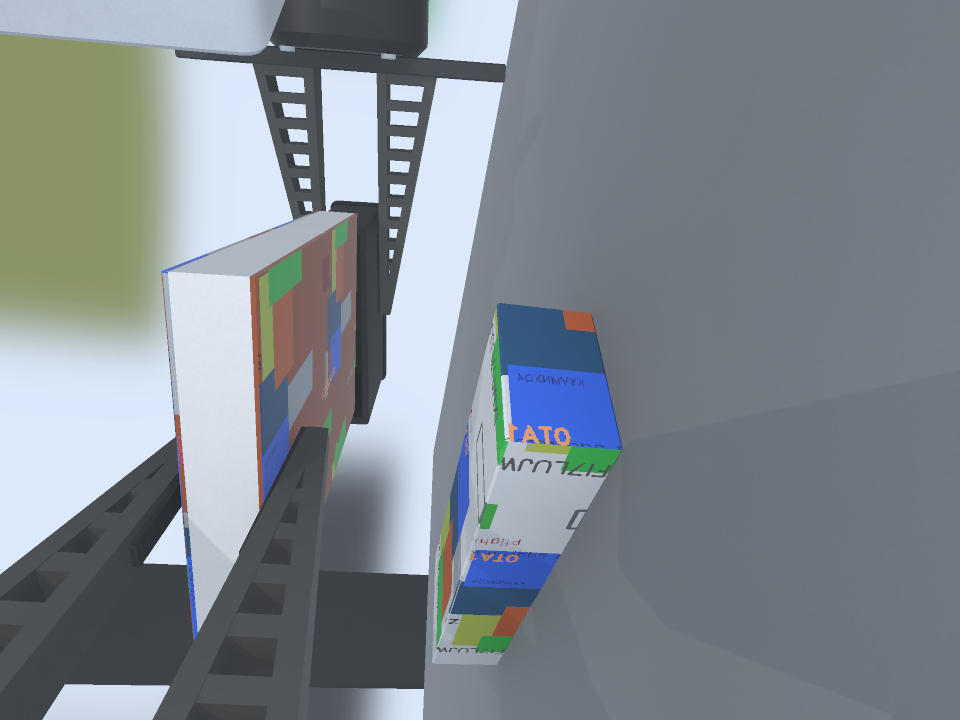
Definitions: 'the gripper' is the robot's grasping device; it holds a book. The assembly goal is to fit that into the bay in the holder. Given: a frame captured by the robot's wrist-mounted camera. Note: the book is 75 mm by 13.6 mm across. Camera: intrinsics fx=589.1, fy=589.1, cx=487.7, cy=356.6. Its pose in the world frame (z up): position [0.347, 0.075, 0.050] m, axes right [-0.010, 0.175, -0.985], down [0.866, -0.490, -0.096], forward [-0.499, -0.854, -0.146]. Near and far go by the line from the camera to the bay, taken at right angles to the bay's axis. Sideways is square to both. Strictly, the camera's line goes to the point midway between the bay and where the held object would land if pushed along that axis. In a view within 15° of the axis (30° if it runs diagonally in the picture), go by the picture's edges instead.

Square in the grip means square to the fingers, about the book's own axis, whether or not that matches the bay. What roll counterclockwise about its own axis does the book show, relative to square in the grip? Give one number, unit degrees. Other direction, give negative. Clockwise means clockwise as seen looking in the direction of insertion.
0
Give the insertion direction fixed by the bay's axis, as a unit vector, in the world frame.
[-0.81, -0.59, -0.06]
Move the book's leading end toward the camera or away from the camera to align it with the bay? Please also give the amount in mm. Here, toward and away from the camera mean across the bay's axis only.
away, 8.8 mm
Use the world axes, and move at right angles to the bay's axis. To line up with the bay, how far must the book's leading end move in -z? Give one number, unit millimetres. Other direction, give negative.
0.2
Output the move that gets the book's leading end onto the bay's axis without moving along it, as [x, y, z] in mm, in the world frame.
[5.8, -7.9, -0.2]
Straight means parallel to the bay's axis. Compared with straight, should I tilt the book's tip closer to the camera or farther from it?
Closer to the camera.
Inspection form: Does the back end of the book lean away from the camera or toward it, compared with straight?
The back end leans 7° toward the camera.
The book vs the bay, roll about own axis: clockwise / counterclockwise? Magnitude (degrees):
clockwise, 1°
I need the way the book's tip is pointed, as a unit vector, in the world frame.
[-0.74, -0.68, -0.02]
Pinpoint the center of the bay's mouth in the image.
(340, 332)
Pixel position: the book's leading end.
(337, 315)
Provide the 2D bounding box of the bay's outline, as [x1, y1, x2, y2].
[317, 233, 361, 418]
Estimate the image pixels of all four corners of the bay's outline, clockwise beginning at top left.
(317, 233), (357, 236), (361, 418), (326, 416)
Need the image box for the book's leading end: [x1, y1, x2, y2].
[317, 210, 357, 409]
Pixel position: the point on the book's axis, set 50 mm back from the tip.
(311, 357)
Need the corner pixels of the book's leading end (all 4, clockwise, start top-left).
(317, 210), (357, 213), (354, 409), (319, 408)
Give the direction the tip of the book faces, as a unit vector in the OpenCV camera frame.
[-0.09, -0.31, 0.95]
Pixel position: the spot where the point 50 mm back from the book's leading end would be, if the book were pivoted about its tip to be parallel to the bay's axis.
(303, 373)
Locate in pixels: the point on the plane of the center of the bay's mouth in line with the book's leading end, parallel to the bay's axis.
(341, 308)
